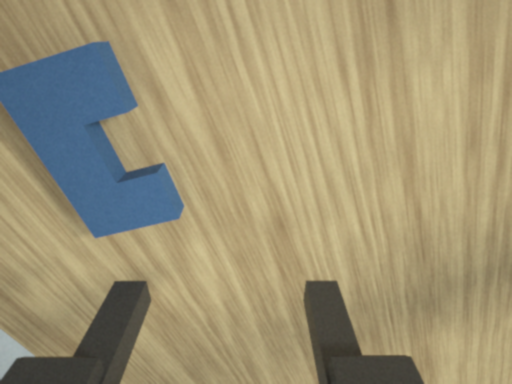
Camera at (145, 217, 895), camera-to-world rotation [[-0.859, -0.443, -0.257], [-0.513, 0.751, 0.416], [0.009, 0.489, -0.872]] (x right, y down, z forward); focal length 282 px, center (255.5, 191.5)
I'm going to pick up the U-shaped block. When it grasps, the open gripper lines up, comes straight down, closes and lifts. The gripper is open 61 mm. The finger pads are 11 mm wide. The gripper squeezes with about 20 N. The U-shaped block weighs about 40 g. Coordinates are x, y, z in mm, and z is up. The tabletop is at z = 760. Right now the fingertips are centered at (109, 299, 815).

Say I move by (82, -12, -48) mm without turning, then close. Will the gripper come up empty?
No

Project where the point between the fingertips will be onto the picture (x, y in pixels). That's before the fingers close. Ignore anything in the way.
(87, 124)

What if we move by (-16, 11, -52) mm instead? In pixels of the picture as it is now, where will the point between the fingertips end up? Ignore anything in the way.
(250, 239)

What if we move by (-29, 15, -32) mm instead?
(266, 277)

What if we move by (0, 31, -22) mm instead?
(201, 292)

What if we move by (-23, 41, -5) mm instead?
(230, 347)

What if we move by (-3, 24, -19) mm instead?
(212, 288)

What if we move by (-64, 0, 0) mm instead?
(351, 337)

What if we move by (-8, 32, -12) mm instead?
(212, 314)

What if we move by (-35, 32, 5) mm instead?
(260, 366)
